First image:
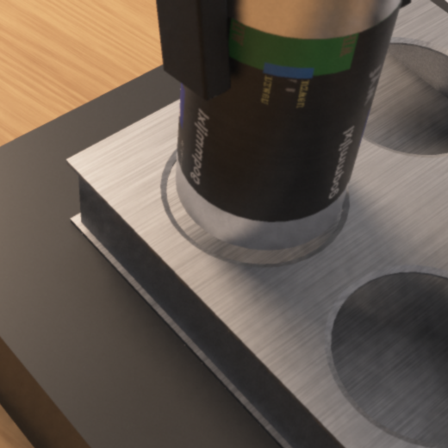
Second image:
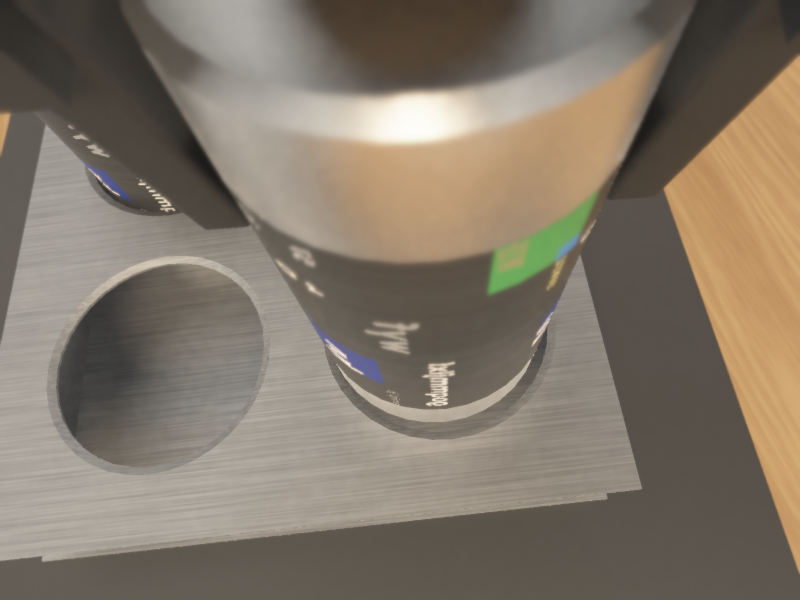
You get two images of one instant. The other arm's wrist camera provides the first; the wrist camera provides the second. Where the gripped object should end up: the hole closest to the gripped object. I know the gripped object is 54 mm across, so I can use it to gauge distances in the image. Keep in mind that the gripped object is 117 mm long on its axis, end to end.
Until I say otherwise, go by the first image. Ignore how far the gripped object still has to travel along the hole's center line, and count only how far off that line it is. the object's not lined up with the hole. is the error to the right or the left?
to the right

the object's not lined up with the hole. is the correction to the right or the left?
to the left

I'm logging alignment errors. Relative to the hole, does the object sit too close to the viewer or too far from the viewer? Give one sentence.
It sits too far from the viewer.

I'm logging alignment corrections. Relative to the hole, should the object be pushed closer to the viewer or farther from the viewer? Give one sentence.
It should be pushed closer to the viewer.
